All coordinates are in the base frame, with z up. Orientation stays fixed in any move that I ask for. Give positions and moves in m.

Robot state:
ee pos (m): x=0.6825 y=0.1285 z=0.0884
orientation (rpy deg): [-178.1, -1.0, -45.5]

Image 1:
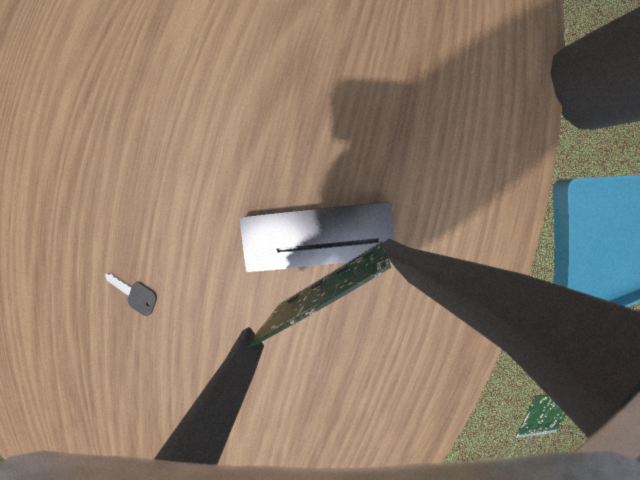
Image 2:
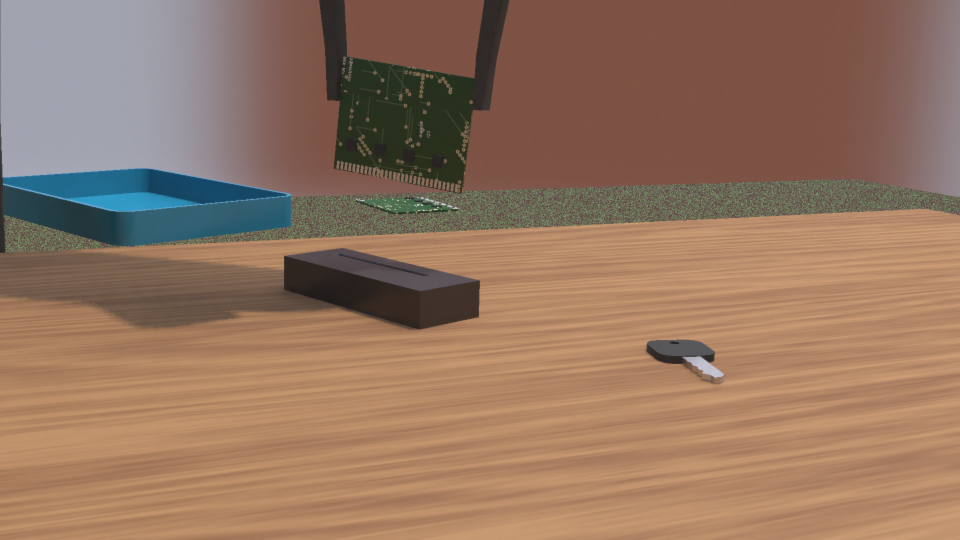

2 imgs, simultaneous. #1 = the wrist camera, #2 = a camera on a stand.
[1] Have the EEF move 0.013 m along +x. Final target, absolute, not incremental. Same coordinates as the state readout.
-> x=0.6955 y=0.1285 z=0.0884
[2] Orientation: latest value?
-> [-178.1, -1.0, -45.5]
